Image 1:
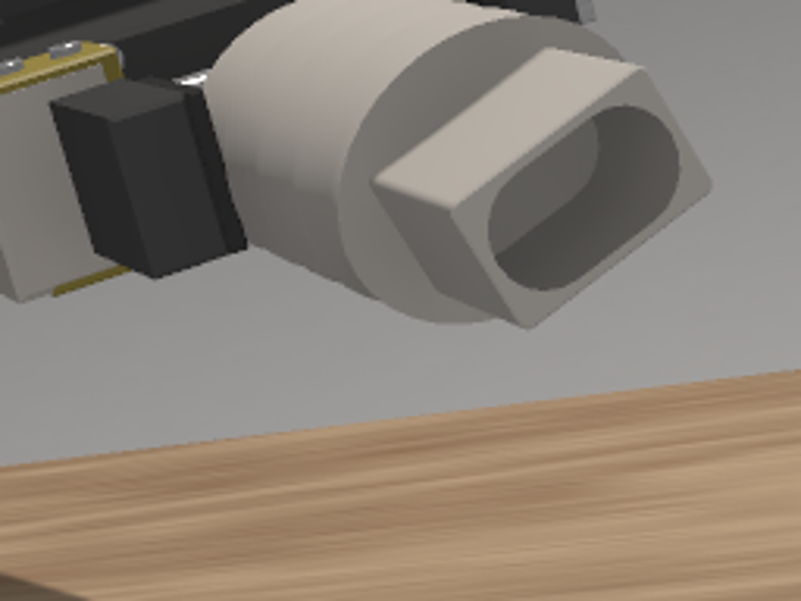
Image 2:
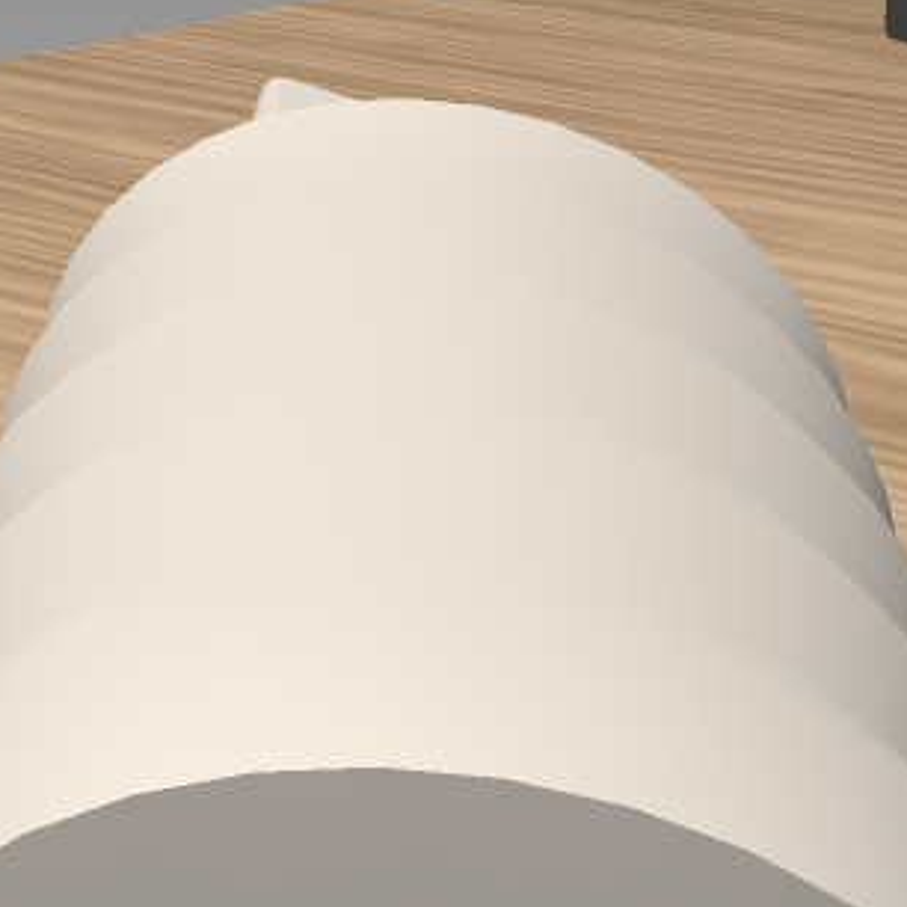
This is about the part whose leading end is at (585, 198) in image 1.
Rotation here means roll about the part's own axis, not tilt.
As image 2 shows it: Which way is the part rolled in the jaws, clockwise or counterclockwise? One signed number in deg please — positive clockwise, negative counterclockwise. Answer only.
18
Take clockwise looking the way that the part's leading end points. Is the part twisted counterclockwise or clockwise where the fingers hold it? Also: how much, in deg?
Clockwise, 18 degrees
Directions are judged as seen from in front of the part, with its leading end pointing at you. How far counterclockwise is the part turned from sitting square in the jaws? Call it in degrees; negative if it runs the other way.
18
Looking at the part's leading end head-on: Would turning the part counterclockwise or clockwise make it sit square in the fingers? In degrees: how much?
Clockwise, 18 degrees
